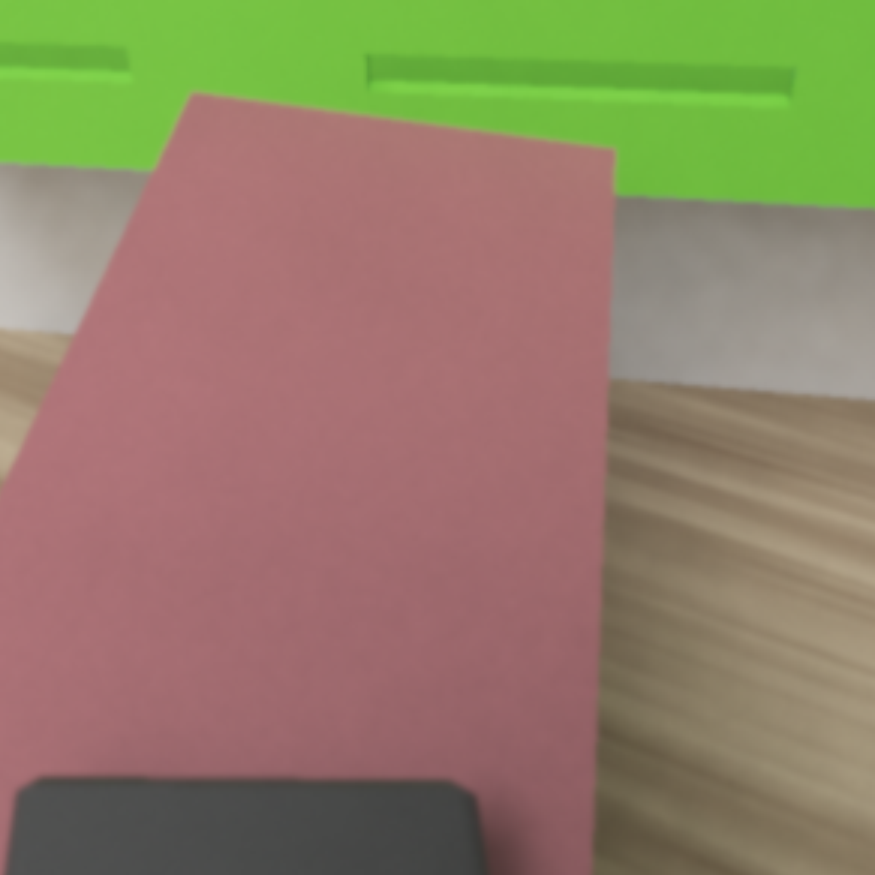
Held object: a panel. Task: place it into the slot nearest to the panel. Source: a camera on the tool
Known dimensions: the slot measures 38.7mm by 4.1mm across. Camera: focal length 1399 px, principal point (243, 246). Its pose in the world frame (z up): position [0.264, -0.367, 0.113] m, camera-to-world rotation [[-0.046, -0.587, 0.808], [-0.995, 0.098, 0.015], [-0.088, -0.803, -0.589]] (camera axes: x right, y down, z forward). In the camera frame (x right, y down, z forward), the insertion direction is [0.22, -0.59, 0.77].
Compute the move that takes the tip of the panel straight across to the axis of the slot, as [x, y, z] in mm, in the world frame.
[-4.0, -14.4, 0.0]
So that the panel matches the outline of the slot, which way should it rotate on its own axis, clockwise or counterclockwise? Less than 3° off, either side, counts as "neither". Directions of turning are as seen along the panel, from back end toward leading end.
Counterclockwise
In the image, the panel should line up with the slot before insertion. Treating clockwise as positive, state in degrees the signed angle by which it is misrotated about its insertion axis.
+6.3°
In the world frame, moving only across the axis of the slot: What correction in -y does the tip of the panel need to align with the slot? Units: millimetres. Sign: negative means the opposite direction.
14.4
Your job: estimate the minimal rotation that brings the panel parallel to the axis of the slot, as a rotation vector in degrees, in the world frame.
[0, 1, 0]
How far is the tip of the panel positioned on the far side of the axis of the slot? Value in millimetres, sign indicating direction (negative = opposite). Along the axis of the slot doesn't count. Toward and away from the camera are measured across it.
2.0
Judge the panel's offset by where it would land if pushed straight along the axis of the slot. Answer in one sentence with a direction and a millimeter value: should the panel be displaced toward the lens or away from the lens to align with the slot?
It should be displaced 2.0 mm toward the lens.
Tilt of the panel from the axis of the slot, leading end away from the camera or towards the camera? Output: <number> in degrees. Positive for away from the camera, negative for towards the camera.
-1.2
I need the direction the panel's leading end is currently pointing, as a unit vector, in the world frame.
[0.96, -0.27, 0.02]
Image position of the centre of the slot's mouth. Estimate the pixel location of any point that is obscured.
(572, 79)
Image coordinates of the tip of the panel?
(396, 133)
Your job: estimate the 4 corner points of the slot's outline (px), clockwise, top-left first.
(365, 53), (796, 67), (789, 107), (367, 91)
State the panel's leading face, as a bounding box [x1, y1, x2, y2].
[191, 89, 616, 179]
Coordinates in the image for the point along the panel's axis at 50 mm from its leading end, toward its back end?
(286, 571)
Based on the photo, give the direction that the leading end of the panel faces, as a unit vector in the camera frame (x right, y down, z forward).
[0.22, -0.61, 0.76]
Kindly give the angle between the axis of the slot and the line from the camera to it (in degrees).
29.8°
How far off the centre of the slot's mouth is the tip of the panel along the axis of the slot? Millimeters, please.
10.7 mm
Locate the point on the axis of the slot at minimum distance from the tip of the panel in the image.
(567, 141)
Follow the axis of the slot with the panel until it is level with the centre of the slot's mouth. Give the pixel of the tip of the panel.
(412, 74)
